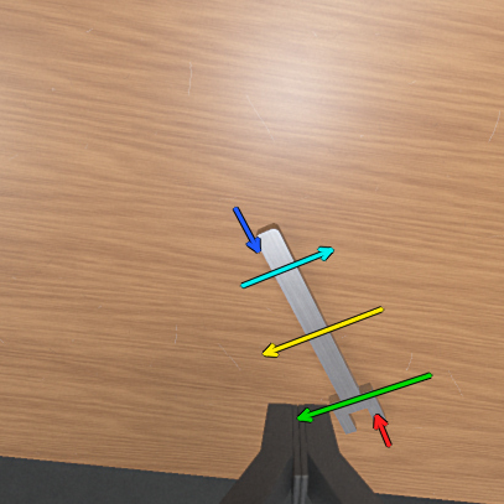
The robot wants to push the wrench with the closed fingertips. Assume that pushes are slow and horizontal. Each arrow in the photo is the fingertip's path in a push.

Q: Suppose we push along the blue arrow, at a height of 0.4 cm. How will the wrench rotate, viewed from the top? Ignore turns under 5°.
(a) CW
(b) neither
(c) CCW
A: b
